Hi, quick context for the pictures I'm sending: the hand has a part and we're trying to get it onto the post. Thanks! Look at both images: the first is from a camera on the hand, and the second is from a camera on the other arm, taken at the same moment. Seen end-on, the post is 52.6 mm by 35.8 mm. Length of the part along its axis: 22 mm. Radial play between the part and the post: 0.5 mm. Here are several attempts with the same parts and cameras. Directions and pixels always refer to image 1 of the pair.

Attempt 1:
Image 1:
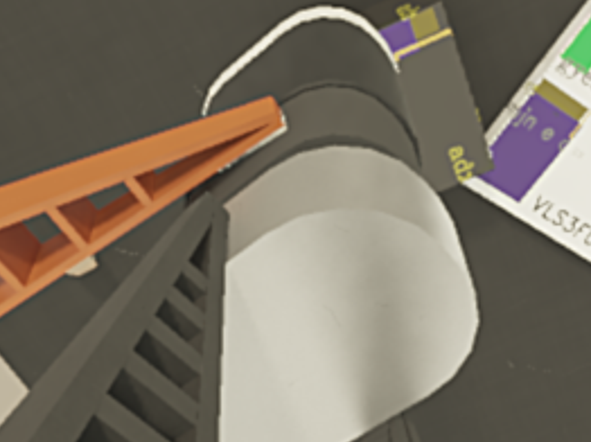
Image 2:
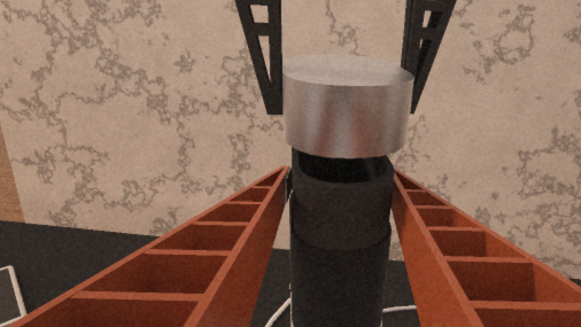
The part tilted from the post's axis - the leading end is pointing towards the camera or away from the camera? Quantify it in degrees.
0°

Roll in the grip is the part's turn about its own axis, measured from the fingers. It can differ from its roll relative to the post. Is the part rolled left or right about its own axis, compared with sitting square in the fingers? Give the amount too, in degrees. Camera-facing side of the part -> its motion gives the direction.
0°

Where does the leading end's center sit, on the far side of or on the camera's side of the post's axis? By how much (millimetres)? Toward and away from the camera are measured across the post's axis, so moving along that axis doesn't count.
0.0 mm

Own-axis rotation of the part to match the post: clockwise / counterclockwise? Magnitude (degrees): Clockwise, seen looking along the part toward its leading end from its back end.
0°

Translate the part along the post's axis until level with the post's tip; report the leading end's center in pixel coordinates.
[301, 248]

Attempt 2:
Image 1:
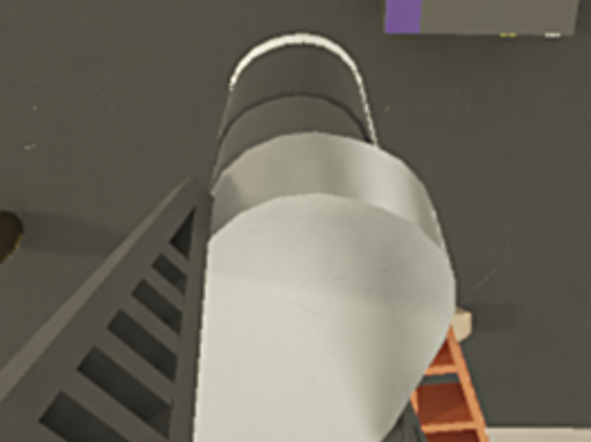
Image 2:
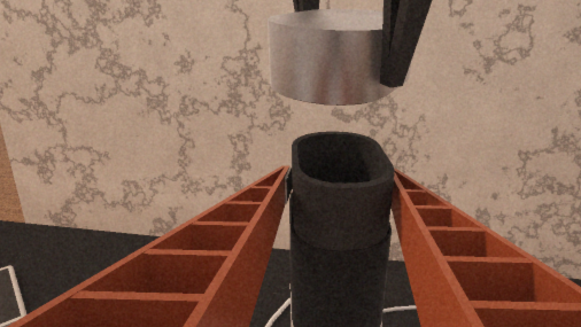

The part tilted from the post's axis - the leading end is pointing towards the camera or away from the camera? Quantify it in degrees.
towards, 4°

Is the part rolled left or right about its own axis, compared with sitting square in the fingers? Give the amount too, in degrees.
left, 30°

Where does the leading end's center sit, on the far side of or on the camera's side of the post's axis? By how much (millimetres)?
camera's side, 7.3 mm

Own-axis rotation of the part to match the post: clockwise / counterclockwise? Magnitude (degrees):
counterclockwise, 36°

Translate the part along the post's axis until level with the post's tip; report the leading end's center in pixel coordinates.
[301, 216]

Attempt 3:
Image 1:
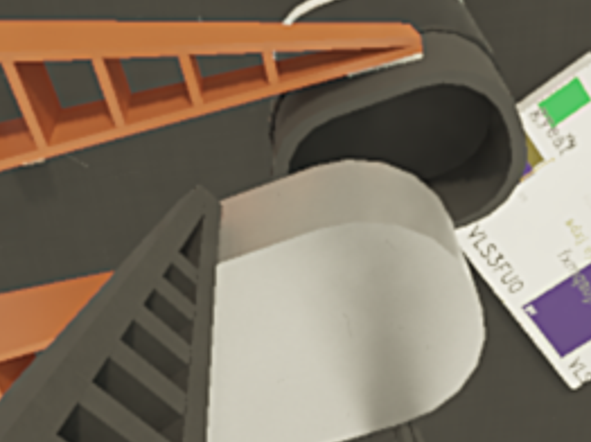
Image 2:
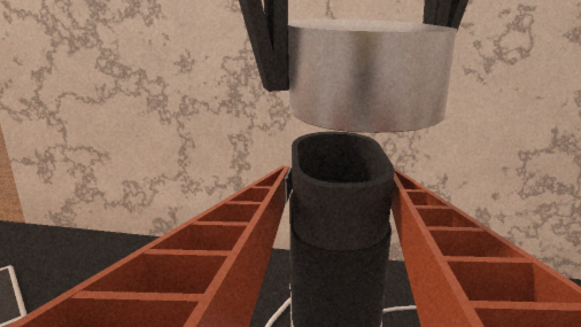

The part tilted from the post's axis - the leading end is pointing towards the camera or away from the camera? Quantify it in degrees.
away, 1°

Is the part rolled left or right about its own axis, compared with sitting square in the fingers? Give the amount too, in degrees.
right, 18°

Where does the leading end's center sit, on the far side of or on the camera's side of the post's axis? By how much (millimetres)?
far side, 6.4 mm

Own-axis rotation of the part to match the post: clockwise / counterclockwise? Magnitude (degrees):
clockwise, 1°

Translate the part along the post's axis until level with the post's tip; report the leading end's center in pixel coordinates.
[301, 211]
